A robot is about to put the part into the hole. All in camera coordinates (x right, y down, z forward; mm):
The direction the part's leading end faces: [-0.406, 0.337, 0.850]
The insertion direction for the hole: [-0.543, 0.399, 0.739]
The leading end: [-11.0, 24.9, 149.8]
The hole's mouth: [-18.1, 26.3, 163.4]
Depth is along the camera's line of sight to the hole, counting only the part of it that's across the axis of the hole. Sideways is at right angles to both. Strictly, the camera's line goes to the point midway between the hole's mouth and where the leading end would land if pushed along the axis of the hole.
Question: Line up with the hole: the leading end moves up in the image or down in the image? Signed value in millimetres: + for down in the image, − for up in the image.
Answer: -3.6

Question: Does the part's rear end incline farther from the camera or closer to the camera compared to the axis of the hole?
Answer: closer

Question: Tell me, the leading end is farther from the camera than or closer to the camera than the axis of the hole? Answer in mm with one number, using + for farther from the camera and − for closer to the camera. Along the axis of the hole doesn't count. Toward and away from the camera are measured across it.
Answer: -3.9
